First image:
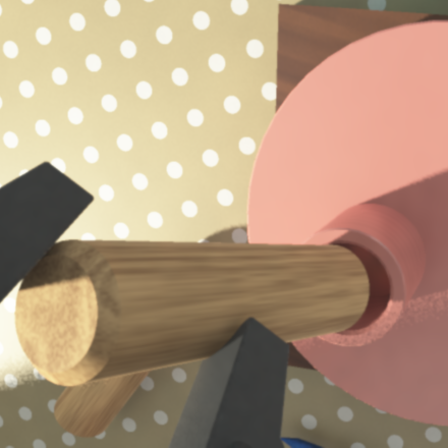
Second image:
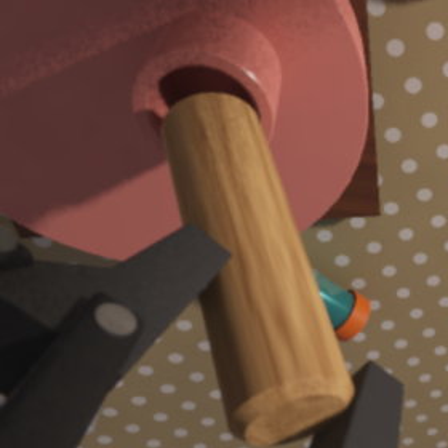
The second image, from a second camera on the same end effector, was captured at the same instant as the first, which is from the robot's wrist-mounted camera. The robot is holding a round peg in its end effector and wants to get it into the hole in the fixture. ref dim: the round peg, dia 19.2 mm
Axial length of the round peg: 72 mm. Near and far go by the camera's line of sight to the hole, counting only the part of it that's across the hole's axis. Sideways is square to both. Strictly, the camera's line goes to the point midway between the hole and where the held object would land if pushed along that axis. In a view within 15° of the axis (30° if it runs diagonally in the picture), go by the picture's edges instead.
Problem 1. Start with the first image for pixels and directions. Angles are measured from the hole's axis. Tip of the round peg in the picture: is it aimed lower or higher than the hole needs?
lower
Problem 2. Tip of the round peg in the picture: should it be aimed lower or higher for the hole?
higher
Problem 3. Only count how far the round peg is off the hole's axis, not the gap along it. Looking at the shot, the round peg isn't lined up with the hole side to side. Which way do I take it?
Right
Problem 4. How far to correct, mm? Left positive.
-1 mm
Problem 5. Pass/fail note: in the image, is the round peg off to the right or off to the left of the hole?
Off to the left
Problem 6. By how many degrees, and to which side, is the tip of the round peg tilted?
13.4° to the right
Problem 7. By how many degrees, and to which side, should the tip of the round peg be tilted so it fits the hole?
13.4° to the left
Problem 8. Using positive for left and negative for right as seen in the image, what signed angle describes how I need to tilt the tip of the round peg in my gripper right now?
13.4°
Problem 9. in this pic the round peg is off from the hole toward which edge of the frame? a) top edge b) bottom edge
a
